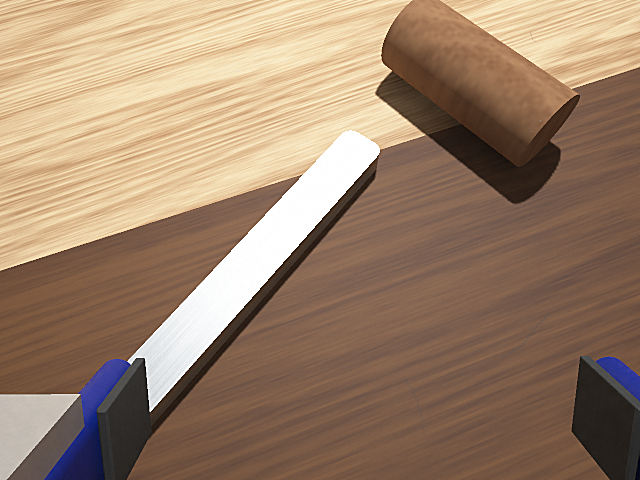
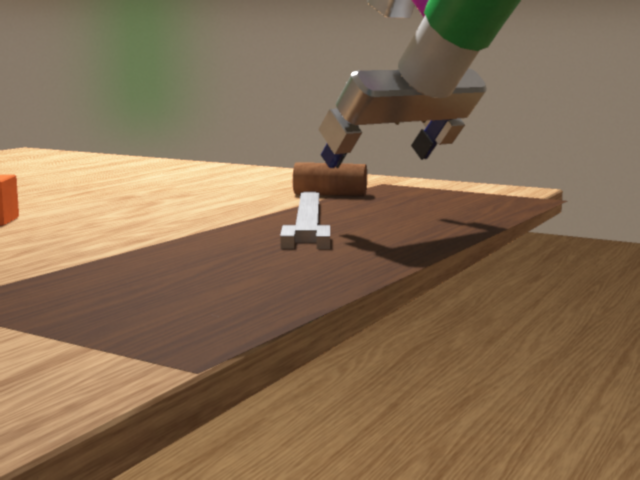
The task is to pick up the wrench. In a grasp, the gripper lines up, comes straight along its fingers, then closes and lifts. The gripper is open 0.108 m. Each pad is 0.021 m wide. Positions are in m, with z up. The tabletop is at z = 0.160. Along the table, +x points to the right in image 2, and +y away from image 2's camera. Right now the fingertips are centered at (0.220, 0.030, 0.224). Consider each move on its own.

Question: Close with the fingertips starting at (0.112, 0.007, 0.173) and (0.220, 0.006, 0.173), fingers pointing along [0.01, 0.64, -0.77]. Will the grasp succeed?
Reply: Yes.

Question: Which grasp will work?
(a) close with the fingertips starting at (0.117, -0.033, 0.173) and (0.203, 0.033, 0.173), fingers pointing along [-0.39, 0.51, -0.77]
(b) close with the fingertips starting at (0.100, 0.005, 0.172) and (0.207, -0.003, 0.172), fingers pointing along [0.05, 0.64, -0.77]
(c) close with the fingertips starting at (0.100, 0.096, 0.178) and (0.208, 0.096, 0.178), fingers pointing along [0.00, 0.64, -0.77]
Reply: (b)

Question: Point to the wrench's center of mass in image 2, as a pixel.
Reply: (307, 219)

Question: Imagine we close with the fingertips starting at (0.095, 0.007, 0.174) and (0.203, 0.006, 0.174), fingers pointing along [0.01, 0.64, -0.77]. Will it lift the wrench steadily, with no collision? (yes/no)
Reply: yes

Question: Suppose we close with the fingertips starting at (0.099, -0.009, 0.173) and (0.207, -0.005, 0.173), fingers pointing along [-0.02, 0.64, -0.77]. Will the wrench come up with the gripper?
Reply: Yes.

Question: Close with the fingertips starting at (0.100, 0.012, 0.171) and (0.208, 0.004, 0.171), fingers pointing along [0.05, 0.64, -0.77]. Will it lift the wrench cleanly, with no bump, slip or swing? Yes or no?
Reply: Yes

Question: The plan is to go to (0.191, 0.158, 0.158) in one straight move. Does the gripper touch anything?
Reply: Yes.

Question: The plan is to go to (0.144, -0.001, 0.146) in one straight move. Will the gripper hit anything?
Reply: Yes.

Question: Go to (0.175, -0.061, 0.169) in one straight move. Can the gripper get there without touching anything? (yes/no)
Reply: no
